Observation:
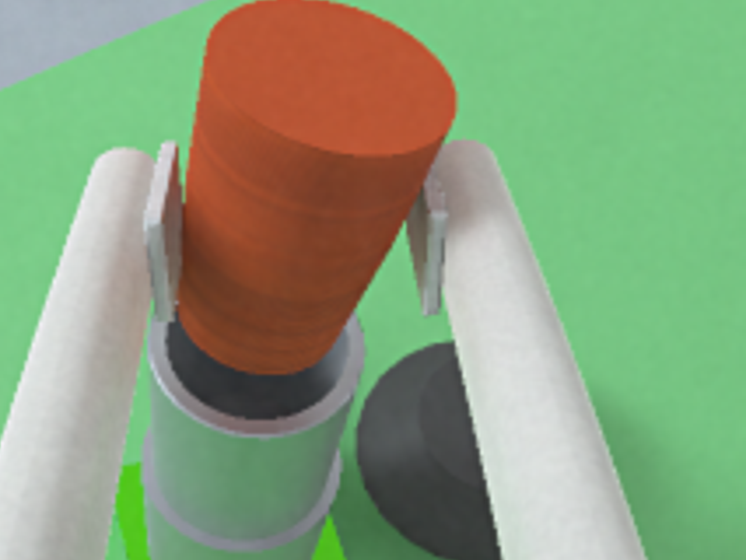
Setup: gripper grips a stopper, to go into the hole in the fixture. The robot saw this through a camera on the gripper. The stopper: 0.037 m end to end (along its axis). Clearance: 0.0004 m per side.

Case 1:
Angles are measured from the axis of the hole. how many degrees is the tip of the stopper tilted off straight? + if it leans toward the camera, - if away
+6°

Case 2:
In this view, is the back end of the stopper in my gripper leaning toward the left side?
No

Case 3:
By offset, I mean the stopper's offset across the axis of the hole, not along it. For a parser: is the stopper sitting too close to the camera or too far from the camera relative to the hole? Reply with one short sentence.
It is too close to the camera.
